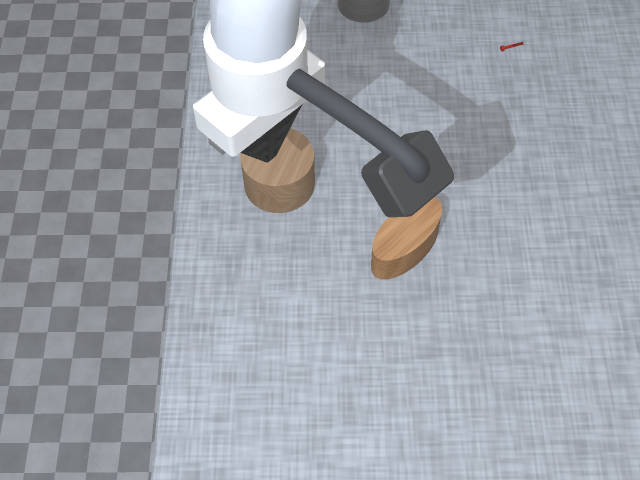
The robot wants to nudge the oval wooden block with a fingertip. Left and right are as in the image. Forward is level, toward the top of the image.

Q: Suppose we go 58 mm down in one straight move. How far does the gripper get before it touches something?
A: All the way
